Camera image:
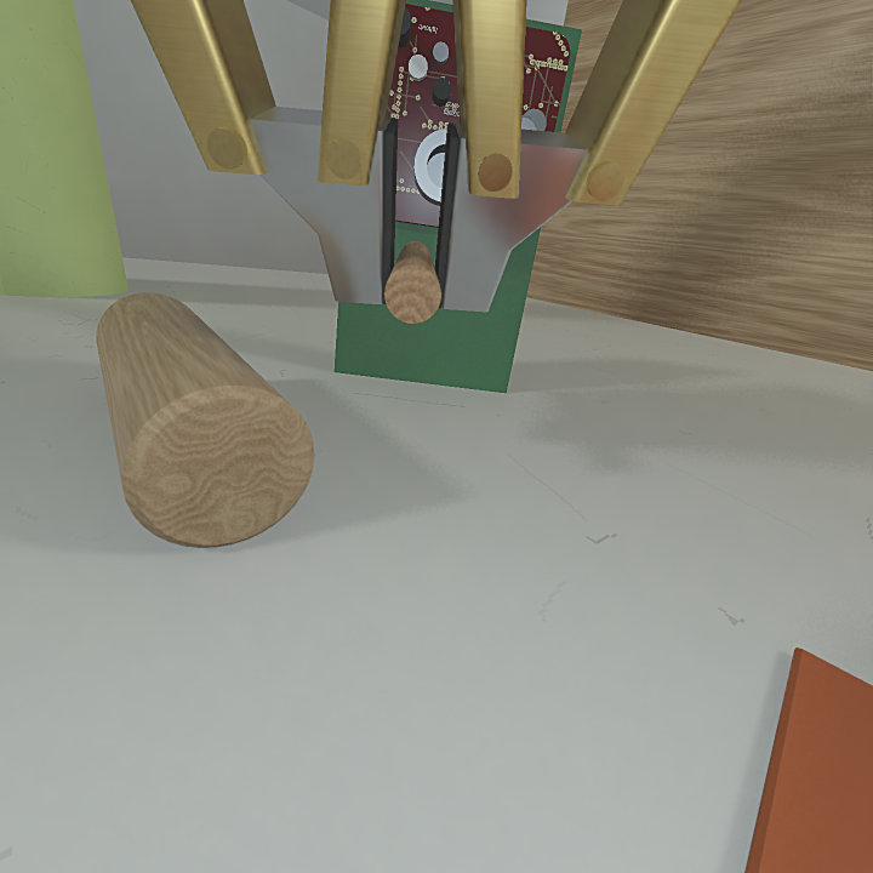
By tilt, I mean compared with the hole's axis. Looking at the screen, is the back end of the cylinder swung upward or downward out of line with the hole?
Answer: downward

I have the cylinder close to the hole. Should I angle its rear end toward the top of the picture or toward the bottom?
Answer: Top

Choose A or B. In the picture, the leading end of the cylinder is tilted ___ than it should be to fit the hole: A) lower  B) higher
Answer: B

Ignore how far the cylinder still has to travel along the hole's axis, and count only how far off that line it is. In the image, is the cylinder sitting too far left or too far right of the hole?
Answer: Left

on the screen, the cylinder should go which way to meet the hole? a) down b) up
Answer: b

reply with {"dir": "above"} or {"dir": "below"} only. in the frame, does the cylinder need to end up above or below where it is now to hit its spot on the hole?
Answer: {"dir": "above"}

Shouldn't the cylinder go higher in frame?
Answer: Yes
